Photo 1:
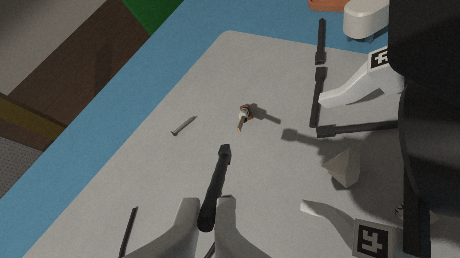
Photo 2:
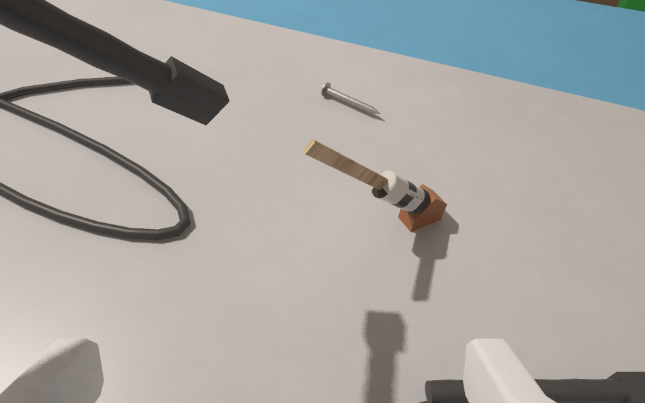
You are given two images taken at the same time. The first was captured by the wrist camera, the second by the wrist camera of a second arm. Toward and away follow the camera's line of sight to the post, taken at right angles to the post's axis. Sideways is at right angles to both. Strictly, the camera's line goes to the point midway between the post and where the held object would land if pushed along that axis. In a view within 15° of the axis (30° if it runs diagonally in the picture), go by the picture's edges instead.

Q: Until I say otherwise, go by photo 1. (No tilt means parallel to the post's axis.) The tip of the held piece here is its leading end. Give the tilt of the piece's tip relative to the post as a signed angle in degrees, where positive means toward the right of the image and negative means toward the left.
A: -2.7°

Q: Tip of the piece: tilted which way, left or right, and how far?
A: 2.7° to the left

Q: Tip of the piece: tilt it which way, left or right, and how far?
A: 2.7° to the right

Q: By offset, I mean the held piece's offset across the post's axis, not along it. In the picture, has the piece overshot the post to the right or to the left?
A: It has overshot to the left.

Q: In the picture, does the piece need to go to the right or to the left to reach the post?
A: It needs to go to the right.

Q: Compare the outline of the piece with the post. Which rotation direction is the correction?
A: Counterclockwise

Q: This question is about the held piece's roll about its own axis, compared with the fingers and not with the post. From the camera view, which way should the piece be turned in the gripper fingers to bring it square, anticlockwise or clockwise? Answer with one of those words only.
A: clockwise

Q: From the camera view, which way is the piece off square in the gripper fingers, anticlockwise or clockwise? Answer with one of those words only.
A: anticlockwise

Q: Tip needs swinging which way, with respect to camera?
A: Toward the camera.

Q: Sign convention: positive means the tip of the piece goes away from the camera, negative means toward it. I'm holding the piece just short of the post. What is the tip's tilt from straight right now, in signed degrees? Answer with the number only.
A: 4.5

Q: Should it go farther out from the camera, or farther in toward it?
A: Farther in toward the camera, 8.6 mm.

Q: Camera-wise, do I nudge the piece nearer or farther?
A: nearer
